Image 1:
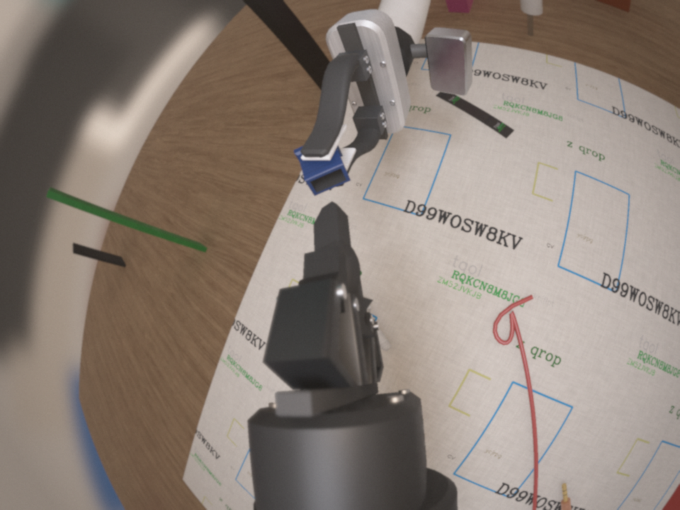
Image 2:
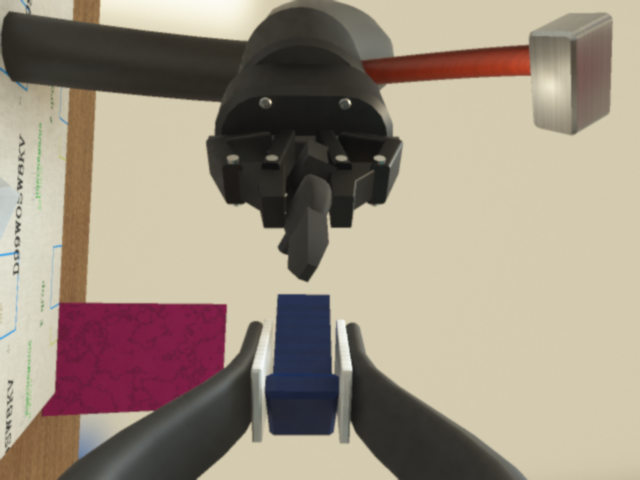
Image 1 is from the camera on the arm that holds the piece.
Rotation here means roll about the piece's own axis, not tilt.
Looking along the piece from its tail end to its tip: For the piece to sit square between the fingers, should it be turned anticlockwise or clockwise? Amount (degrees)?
clockwise, 26°
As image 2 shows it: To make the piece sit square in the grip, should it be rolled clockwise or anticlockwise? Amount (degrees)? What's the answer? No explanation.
anticlockwise, 26°
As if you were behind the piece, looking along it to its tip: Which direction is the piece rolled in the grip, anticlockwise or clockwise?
anticlockwise
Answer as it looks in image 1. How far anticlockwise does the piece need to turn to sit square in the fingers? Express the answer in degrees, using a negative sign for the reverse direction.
-26
